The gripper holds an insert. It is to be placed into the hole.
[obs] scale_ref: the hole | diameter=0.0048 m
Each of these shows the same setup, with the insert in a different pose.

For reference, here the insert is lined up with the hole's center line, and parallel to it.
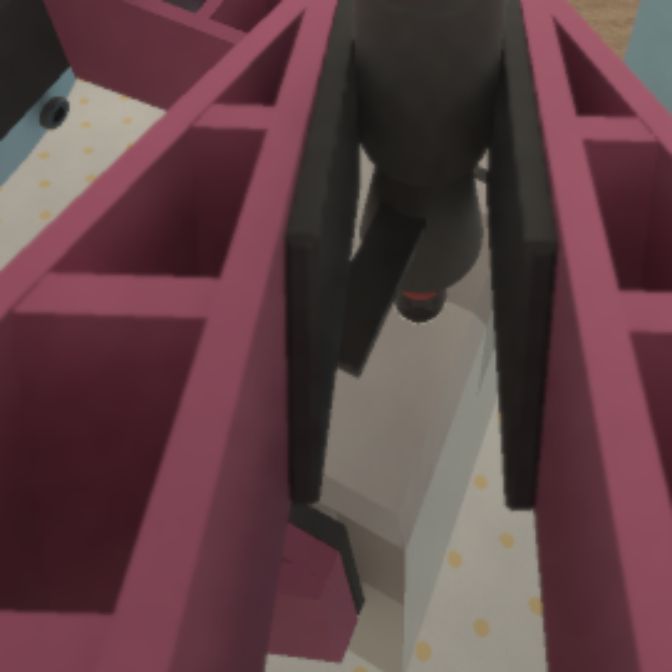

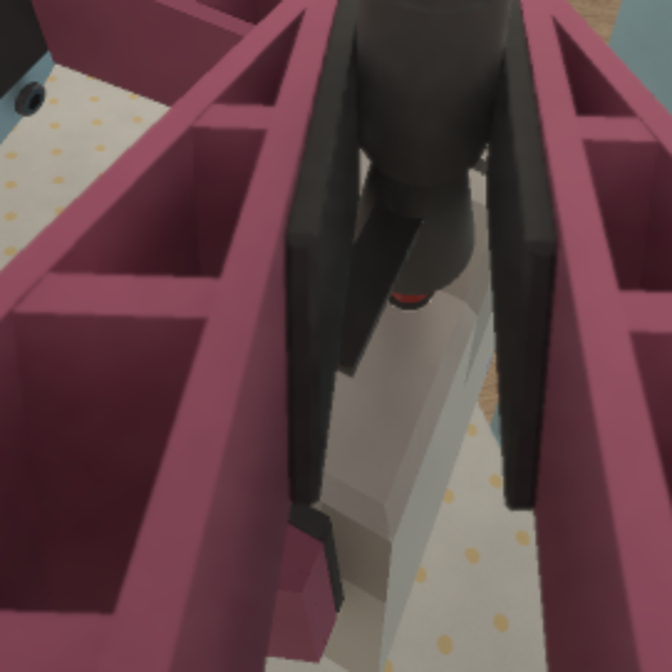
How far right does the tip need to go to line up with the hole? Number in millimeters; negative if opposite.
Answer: 0
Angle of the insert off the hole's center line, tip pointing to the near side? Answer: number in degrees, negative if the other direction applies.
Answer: 0

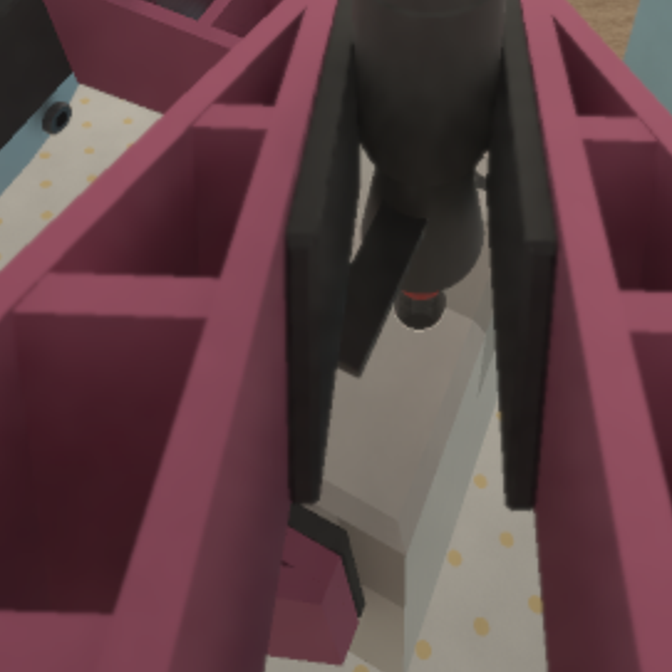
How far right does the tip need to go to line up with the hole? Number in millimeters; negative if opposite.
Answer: 0
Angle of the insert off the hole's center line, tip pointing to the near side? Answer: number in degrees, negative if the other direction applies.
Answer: 0

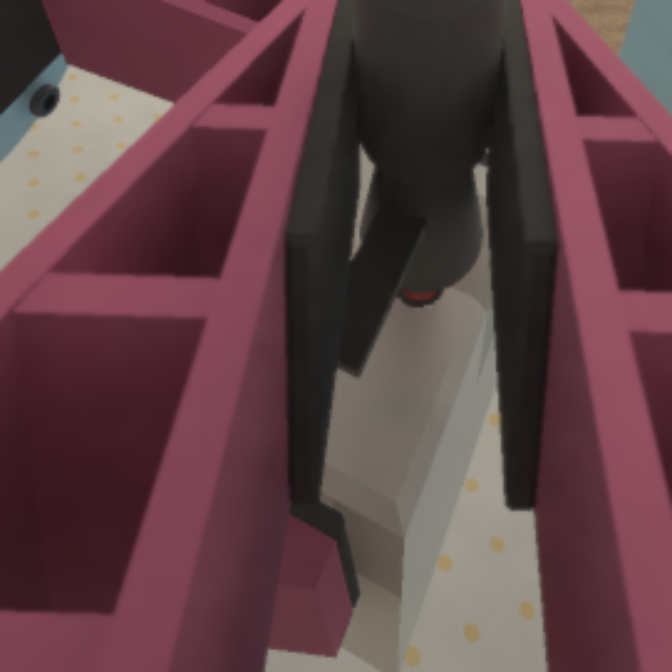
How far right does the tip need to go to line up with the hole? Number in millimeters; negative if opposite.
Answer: 0
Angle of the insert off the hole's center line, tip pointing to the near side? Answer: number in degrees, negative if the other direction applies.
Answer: 0

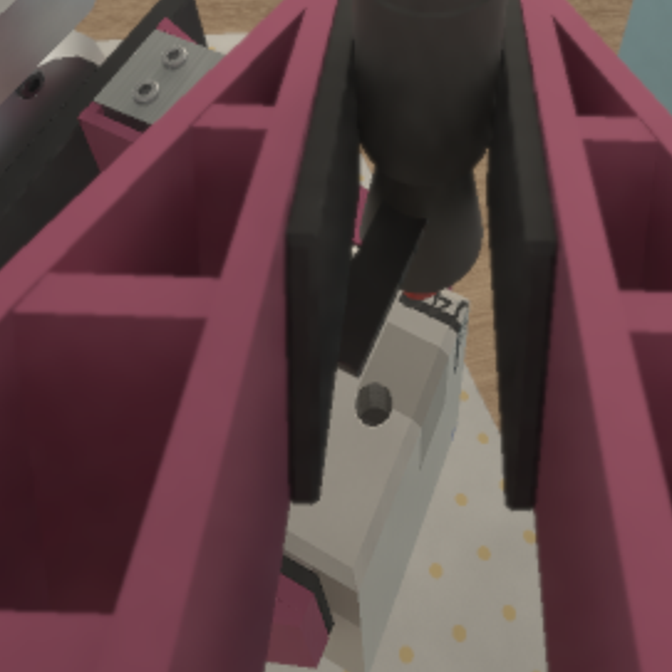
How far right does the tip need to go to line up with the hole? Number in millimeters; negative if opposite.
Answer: -5
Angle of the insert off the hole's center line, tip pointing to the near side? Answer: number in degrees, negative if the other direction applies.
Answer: 0

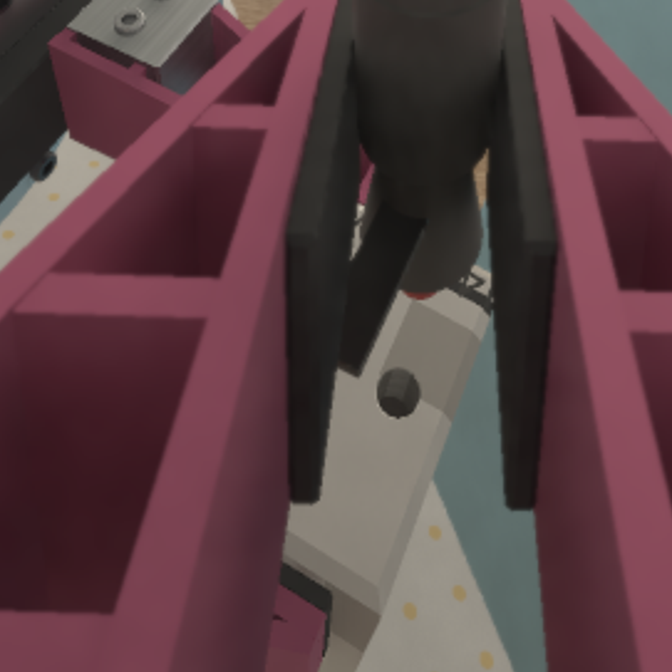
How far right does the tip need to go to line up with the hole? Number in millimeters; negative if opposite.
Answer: 1

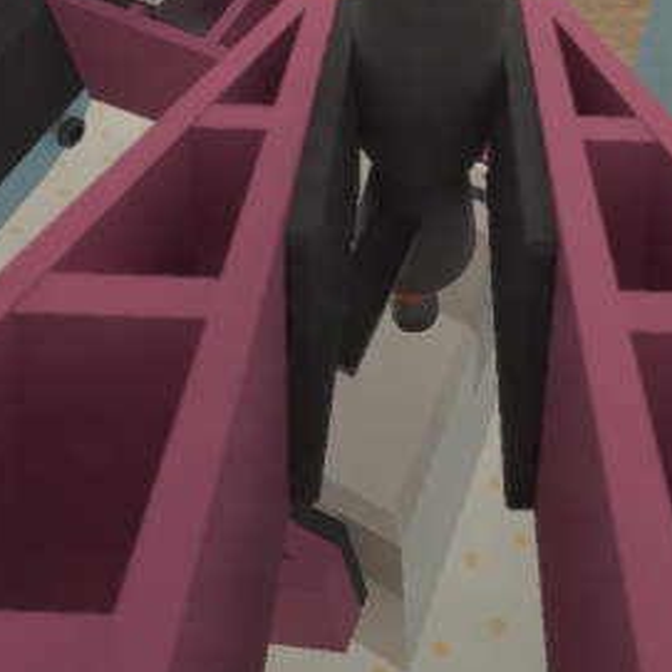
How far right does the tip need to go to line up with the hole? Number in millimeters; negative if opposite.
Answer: 0
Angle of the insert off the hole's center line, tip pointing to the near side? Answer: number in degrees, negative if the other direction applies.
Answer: 0

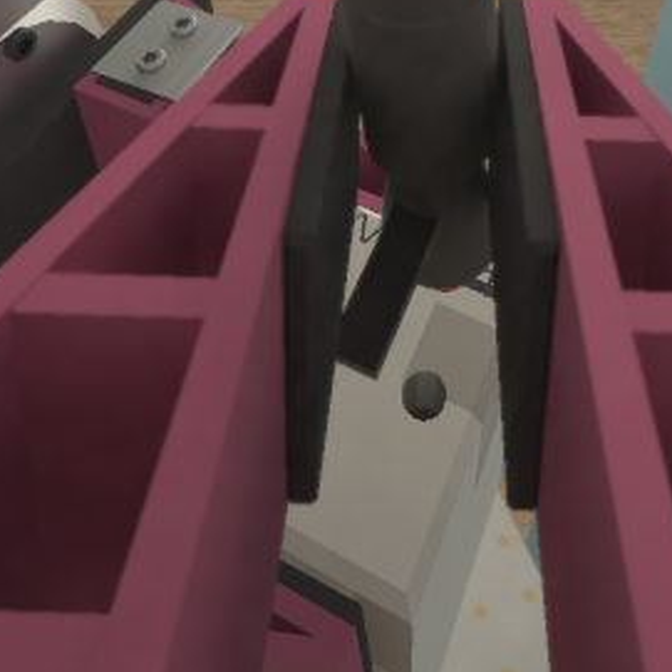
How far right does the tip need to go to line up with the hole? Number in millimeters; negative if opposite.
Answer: -2
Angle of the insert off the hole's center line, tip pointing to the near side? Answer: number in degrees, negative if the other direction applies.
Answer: -7
